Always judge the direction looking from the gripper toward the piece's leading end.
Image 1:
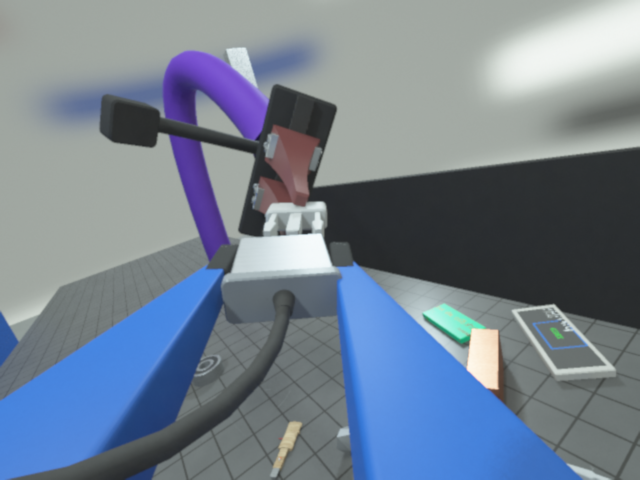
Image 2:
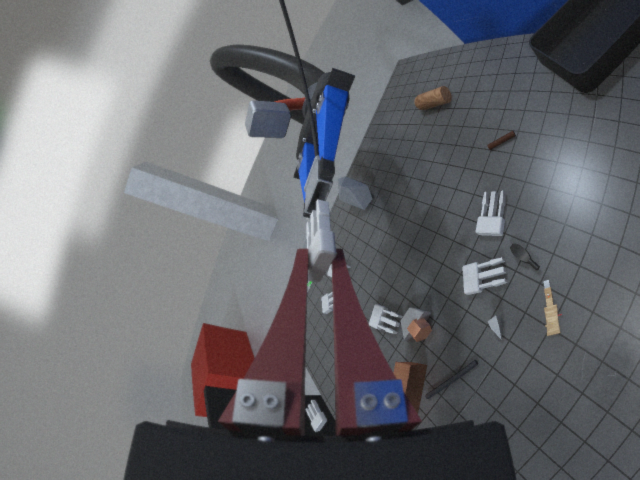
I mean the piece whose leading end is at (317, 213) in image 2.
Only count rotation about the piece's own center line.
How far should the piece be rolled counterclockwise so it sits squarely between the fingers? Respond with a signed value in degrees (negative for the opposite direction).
19.4
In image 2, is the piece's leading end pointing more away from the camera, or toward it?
Away
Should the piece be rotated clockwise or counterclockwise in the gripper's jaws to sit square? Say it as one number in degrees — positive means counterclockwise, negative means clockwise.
19.4
